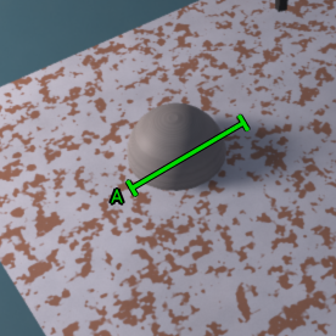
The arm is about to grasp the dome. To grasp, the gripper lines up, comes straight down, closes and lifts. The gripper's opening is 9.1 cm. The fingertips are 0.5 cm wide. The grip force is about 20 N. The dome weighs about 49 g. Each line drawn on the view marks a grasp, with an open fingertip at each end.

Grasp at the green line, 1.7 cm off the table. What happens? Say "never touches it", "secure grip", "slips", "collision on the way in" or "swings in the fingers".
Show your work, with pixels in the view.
Open fingertips: (131, 188) and (243, 122)
Way in: clear.
The fingers overlap it by 1.2 cm from their tips.
They meet a corner or a slope.
That's too steep for friction to hold.
Answer: slips
